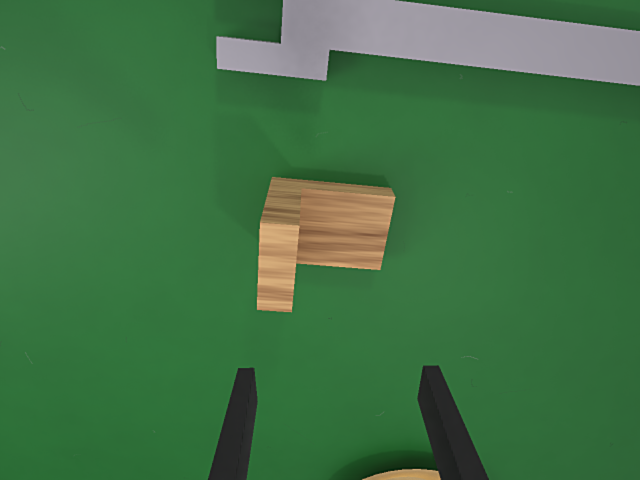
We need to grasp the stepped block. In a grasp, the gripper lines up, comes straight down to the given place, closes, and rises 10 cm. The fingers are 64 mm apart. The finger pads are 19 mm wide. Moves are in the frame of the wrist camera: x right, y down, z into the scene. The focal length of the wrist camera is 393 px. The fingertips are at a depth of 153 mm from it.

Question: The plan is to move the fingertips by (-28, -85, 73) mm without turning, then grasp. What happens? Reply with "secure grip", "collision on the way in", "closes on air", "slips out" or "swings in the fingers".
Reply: secure grip

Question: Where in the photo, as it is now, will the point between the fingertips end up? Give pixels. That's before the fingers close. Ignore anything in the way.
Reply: (284, 190)

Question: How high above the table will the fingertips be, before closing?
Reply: 18 mm
